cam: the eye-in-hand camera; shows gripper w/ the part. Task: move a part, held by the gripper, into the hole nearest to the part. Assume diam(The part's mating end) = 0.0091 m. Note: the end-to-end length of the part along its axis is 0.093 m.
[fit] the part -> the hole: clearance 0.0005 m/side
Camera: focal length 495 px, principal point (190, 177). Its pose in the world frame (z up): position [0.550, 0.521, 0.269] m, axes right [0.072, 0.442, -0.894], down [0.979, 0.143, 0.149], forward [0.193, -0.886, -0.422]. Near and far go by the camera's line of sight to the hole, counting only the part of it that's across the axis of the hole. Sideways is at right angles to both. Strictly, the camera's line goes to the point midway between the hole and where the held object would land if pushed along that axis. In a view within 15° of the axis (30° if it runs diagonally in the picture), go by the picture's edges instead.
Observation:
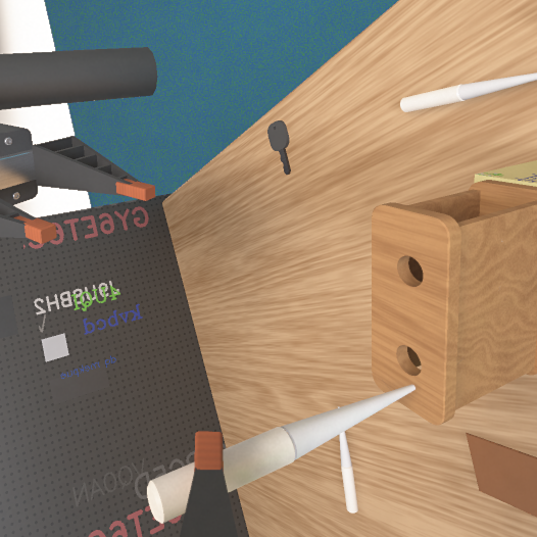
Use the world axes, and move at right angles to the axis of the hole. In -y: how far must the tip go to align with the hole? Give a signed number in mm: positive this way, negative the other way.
3.6
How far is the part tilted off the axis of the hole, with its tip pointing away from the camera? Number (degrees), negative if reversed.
1
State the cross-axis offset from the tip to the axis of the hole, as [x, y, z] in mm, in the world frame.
[-7.2, -3.6, 0.0]
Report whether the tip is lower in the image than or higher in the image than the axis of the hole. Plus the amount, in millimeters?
Lower, 7.7 mm
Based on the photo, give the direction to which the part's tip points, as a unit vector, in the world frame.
[0.02, 0.00, -1.00]
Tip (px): (413, 387)
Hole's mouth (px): (408, 360)
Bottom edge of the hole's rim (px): (417, 375)
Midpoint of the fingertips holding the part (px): (208, 469)
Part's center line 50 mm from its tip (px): (290, 441)
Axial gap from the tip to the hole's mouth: 2.0 mm
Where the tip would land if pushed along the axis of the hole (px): (417, 385)
